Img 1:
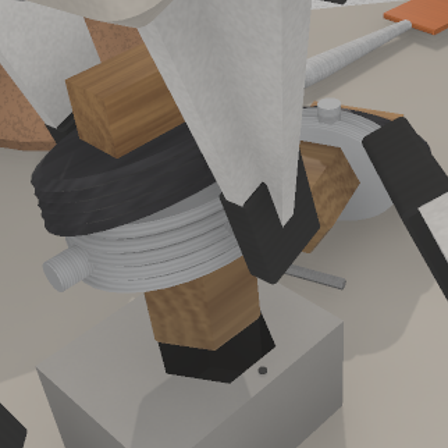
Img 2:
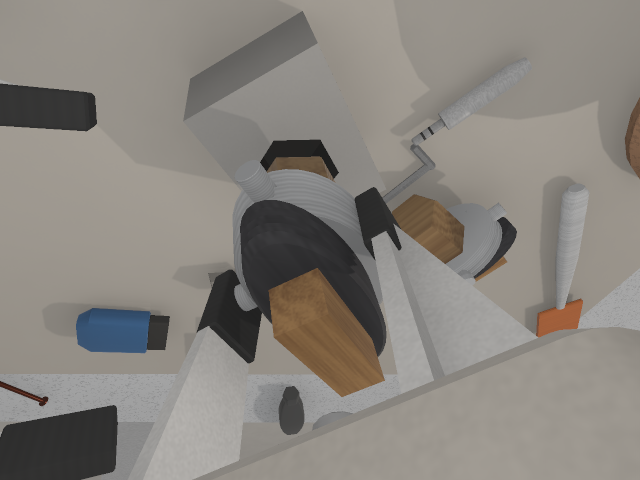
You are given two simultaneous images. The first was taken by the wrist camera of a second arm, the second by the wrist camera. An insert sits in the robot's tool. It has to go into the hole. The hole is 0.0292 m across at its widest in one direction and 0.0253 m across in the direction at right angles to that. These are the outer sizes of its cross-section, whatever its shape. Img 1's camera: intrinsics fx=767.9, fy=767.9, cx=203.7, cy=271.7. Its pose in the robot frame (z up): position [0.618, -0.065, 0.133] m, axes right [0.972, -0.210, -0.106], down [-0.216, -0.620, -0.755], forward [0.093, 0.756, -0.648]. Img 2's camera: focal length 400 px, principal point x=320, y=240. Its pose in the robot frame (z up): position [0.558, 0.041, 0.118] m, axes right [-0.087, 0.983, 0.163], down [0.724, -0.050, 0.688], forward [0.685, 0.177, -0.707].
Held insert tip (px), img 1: x=202, y=311
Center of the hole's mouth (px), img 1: x=213, y=337
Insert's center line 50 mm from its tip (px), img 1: x=168, y=106
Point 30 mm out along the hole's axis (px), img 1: x=199, y=234
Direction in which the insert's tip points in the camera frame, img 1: [0.12, 0.76, 0.64]
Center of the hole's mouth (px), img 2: x=296, y=174
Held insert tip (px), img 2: x=296, y=187
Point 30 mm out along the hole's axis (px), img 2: x=308, y=235
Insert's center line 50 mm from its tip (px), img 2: x=326, y=320
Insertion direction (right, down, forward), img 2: [-0.16, -0.69, 0.71]
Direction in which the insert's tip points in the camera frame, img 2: [-0.18, -0.68, 0.71]
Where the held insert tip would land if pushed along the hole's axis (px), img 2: x=292, y=169
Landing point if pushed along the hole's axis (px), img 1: x=207, y=343
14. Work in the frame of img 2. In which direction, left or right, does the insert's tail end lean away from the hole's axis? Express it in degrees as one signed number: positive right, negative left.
1
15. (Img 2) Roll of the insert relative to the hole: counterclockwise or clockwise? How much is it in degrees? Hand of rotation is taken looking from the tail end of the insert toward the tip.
Clockwise, 1 degree
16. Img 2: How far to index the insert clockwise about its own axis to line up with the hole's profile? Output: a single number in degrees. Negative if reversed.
-1
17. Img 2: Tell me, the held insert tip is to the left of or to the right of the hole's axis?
Left
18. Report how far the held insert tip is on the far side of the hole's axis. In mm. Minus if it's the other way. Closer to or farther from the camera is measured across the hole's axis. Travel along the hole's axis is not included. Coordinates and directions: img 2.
-2.1
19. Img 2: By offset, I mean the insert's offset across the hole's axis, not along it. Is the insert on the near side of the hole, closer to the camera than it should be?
Yes
